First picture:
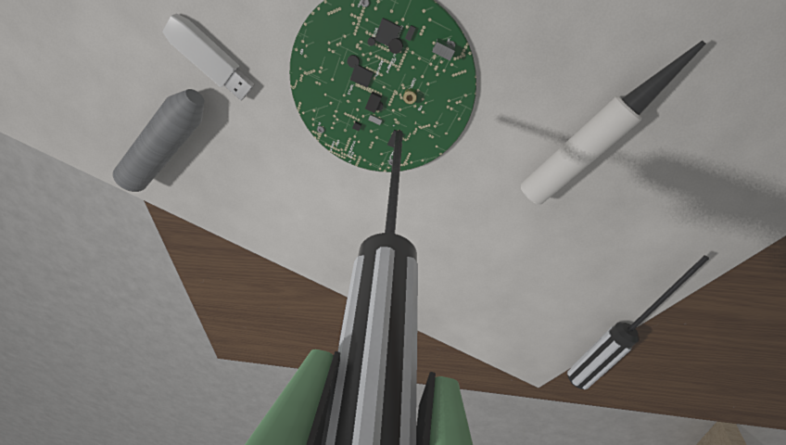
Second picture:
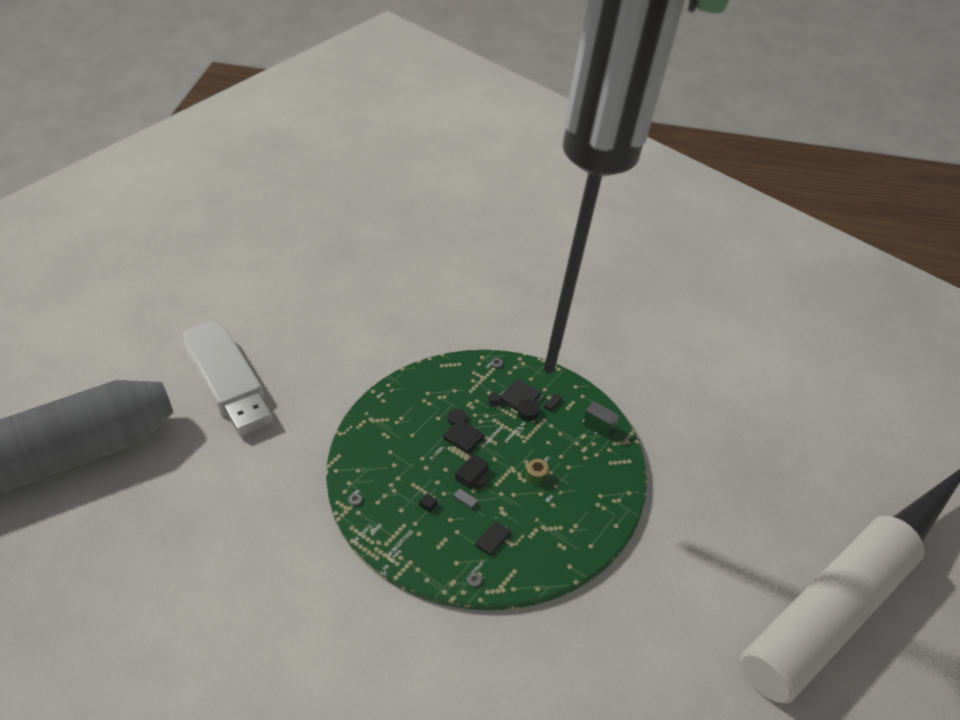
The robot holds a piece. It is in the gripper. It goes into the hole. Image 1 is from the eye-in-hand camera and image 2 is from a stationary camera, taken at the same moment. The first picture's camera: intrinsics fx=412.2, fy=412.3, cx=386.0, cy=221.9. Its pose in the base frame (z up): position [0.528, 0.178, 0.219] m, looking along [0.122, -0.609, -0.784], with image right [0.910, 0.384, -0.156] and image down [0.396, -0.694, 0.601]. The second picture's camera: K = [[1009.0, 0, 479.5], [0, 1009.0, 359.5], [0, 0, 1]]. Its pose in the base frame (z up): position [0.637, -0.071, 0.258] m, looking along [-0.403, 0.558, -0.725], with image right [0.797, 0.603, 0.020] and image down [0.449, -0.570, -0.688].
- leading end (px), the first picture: (399, 132)
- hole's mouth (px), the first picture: (409, 98)
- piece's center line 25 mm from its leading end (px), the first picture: (396, 162)
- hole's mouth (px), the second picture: (538, 466)
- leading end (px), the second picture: (549, 369)
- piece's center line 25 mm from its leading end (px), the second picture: (563, 309)
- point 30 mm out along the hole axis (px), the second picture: (544, 403)
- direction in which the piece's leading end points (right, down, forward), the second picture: [-0.10, 0.64, 0.76]
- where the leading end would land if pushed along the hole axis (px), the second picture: (539, 465)
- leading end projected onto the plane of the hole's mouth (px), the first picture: (410, 96)
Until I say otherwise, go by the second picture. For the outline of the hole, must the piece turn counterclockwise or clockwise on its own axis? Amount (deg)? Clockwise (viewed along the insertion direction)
16° clockwise
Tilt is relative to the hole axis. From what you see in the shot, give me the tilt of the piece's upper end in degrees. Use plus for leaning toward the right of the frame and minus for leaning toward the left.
5°
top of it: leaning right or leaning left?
right
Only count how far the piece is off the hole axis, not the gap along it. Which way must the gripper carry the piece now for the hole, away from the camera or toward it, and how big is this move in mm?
Toward the camera, 1 mm.
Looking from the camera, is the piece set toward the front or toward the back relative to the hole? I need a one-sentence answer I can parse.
It is set toward the back.
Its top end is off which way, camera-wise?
Toward the camera.
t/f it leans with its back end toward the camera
true
